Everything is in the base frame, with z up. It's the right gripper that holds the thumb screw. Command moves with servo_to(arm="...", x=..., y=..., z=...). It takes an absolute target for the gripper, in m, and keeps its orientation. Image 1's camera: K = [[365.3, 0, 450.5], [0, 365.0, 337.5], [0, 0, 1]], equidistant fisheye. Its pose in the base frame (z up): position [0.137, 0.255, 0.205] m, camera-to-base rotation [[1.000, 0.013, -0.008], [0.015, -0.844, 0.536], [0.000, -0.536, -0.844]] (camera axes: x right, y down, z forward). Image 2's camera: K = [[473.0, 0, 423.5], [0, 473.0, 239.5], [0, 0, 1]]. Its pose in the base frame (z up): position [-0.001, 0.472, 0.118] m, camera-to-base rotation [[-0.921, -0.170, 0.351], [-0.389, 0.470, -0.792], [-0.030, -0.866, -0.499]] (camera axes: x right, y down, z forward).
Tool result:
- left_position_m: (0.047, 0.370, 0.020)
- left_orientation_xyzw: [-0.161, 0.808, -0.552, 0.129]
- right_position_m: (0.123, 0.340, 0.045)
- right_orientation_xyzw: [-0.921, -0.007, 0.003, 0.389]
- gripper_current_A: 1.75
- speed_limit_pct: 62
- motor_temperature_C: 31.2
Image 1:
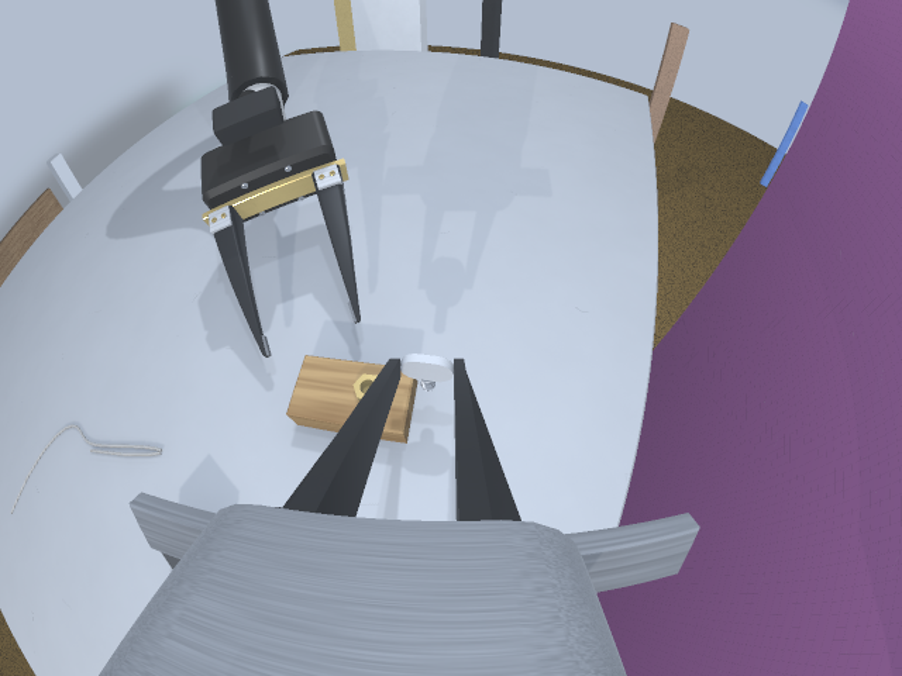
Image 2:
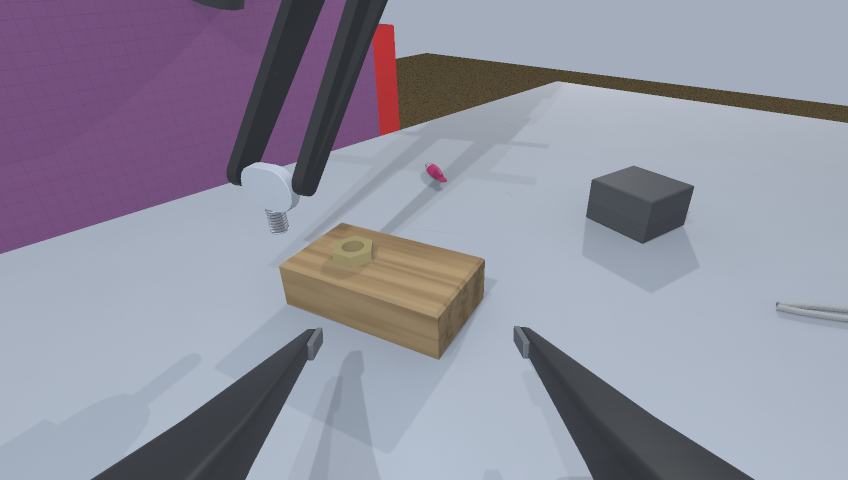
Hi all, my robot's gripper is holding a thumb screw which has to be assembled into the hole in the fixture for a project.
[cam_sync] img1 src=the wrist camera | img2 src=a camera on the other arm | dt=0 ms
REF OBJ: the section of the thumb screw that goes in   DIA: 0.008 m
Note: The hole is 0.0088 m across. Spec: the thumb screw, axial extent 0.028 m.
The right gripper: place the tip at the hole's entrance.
servo_to(arm="right", x=0.089, y=0.339, z=0.043)
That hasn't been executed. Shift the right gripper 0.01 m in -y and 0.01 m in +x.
servo_to(arm="right", x=0.133, y=0.330, z=0.045)
